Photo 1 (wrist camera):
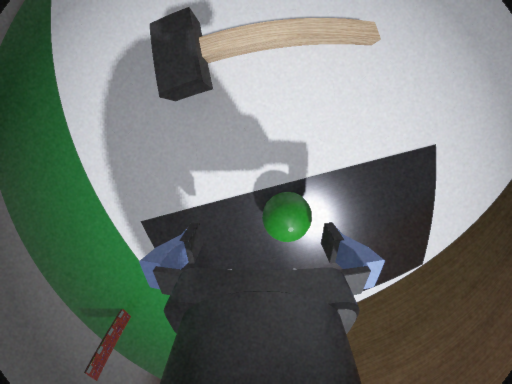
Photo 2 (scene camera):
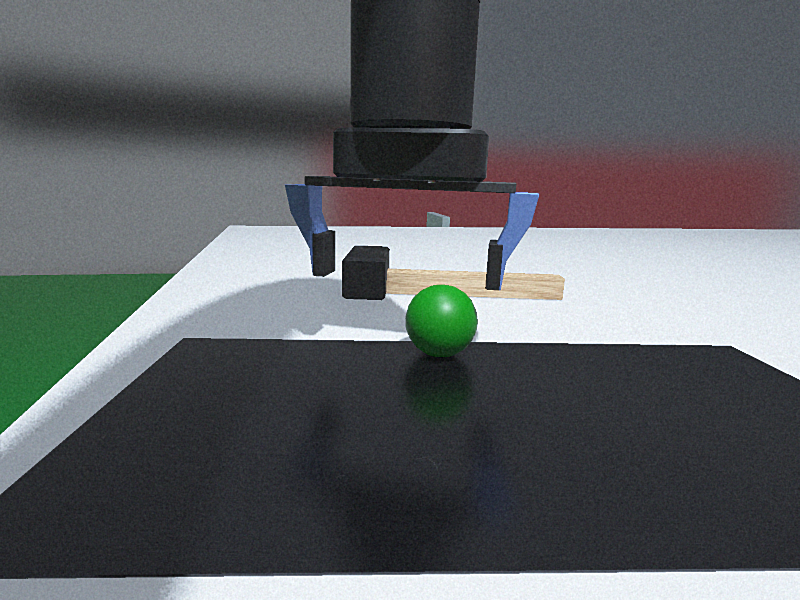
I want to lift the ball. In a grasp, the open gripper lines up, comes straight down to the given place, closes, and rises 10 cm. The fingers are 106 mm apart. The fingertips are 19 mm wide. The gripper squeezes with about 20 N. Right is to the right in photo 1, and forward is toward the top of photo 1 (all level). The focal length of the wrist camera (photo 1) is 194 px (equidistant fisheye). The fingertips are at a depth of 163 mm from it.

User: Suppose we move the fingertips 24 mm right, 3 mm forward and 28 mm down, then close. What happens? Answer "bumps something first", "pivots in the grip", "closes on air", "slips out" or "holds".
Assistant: holds

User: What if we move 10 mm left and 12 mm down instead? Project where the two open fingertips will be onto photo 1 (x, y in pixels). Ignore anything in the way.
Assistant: (195, 226) and (308, 226)

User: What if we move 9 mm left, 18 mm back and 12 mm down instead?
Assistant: (198, 242) and (307, 243)

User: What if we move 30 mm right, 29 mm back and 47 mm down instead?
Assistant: (241, 235) and (331, 233)
